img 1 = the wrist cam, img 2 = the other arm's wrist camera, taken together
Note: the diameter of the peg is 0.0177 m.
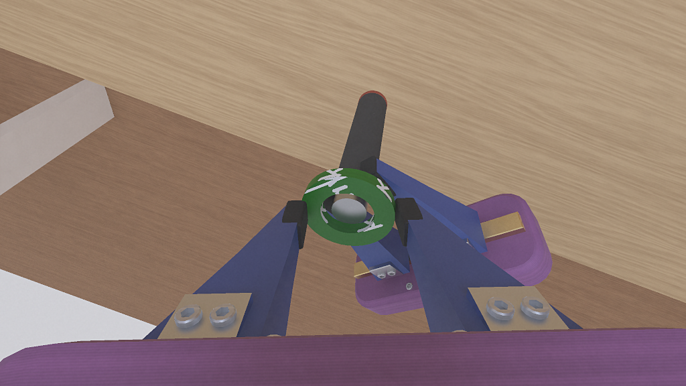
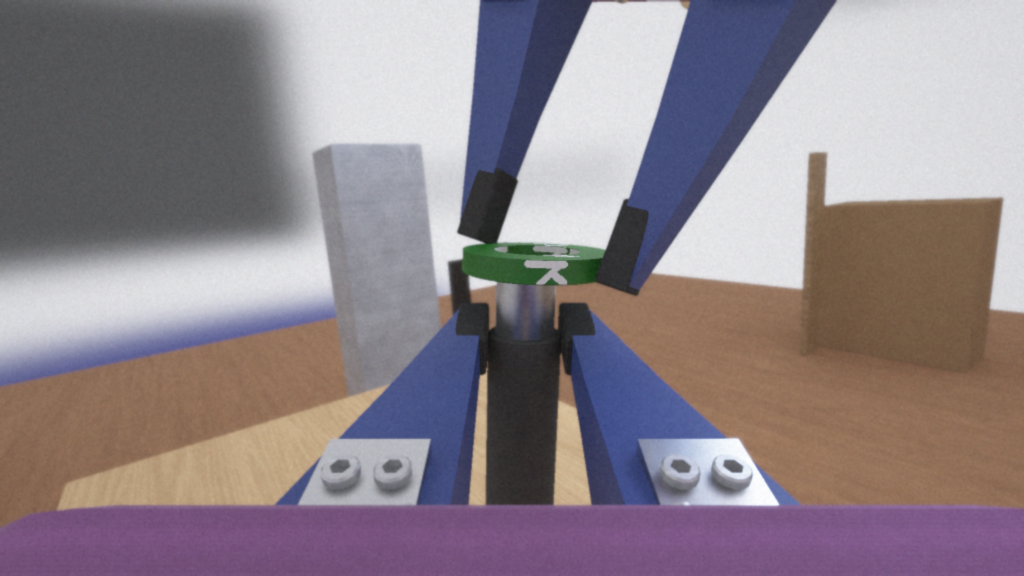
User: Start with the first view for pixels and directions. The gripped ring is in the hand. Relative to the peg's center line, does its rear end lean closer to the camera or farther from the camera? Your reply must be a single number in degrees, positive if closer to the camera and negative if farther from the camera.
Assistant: 0

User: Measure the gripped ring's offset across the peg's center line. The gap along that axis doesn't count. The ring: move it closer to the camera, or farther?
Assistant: Farther

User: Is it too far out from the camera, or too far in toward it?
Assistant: Too far in toward the camera, 4.8 mm.
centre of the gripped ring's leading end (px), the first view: [349, 205]
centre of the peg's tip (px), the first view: [348, 211]
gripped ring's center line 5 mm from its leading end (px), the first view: [347, 212]
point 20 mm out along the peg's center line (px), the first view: [342, 242]
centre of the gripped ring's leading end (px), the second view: [536, 271]
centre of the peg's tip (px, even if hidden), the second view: [526, 274]
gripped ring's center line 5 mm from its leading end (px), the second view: [536, 255]
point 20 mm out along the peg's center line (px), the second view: [528, 205]
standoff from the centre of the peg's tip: 0.2 mm
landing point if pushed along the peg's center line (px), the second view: [536, 272]
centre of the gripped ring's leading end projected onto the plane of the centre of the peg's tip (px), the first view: [349, 204]
